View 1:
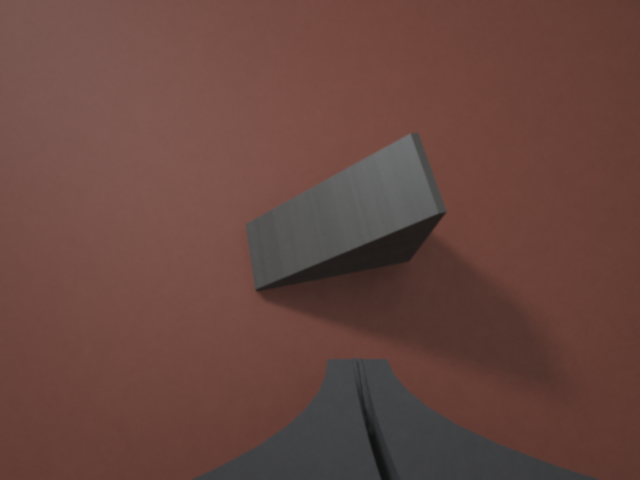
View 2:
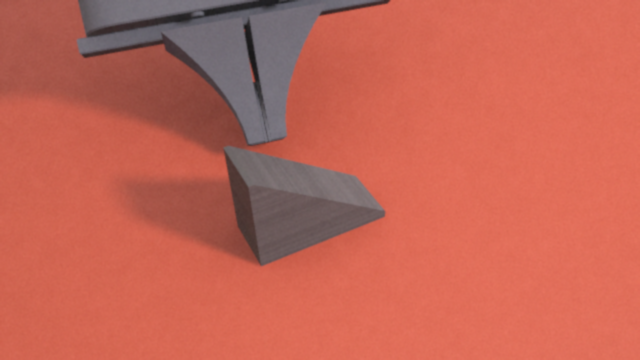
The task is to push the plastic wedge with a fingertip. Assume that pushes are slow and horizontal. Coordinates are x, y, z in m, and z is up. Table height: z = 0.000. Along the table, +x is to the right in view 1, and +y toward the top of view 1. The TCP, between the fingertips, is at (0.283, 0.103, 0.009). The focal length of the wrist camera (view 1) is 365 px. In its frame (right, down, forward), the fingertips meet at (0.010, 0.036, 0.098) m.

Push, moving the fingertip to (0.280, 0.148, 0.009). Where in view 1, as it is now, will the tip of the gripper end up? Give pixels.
(338, 218)

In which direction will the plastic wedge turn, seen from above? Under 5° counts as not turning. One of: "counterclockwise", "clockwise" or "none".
clockwise
